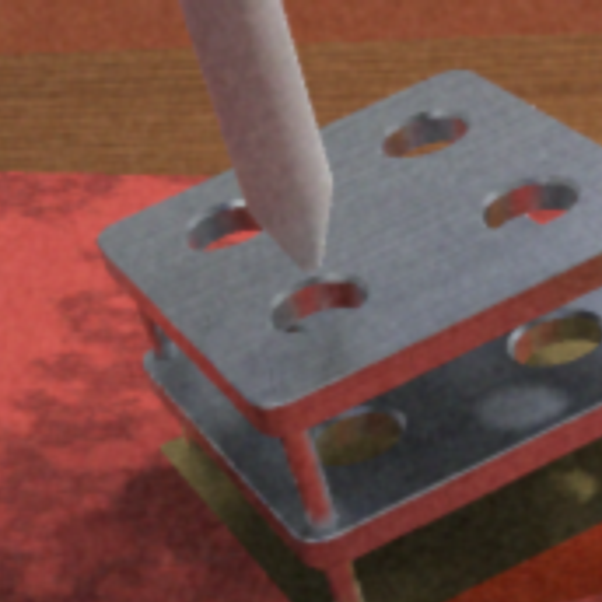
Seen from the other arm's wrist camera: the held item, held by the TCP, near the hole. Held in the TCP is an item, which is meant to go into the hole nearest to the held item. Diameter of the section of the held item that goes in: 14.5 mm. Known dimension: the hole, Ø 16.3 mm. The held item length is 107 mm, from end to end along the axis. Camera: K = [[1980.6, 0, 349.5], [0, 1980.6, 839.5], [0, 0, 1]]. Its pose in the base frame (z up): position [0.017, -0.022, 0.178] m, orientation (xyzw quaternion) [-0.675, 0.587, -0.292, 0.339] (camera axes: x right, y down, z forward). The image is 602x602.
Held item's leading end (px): [311, 265]
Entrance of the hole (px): [316, 302]
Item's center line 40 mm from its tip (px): [239, 32]
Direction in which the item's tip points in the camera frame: [0.26, 0.68, 0.69]
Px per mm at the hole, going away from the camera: 2.8
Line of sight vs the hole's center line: 63°
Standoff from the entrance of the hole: 0.0061 m
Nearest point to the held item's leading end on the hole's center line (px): [306, 269]
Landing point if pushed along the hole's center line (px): [321, 298]
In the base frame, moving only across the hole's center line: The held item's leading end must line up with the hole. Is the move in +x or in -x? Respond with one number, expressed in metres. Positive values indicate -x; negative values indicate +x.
0.0009
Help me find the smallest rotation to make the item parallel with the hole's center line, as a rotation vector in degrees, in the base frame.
[0, 2, 0]
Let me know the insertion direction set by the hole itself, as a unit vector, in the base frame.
[0.15, -0.23, -0.96]
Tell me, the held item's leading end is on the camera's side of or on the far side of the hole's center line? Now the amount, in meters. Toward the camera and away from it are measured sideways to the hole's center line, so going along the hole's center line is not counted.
Far side, 0.0007 m
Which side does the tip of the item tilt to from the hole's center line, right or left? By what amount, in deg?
Right, 1°
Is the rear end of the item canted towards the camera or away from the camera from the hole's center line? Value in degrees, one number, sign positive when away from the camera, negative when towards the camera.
-2
